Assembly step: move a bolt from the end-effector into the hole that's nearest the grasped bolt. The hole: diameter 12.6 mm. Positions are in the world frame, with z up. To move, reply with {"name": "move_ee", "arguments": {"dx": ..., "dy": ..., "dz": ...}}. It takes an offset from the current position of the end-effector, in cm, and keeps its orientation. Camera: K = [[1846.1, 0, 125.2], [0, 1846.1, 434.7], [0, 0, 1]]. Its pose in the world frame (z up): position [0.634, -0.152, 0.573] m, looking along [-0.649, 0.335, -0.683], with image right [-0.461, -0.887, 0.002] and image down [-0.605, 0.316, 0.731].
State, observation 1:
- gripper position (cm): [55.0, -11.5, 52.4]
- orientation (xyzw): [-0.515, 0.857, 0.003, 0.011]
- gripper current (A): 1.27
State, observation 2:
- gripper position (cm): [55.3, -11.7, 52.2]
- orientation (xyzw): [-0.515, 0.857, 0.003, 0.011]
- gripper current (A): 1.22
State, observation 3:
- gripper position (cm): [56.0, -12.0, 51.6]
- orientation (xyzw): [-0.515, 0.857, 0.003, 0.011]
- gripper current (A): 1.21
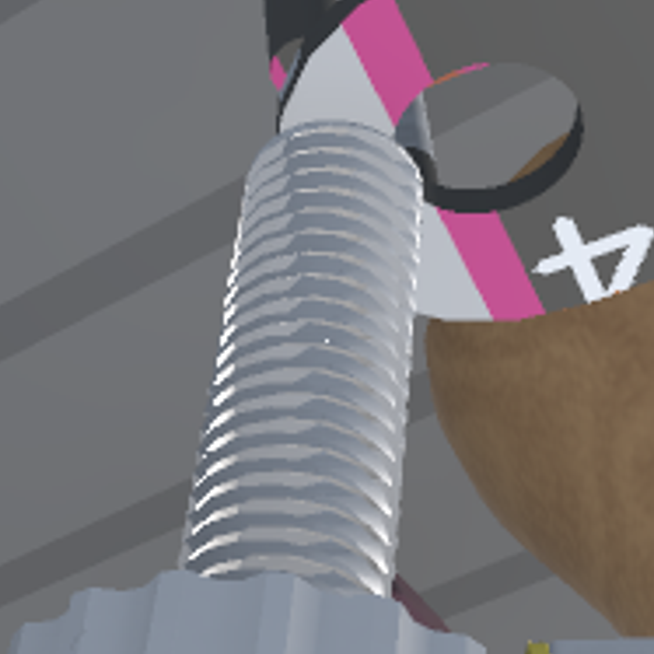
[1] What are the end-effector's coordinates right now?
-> [56.0, -12.0, 51.6]

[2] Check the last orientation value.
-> [-0.515, 0.857, 0.003, 0.011]

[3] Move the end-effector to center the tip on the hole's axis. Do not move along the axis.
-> {"name": "move_ee", "arguments": {"dx": -0.3, "dy": -1.0, "dz": 0.0}}

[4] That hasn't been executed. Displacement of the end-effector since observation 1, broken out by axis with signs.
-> [1.0, -0.5, -0.8]
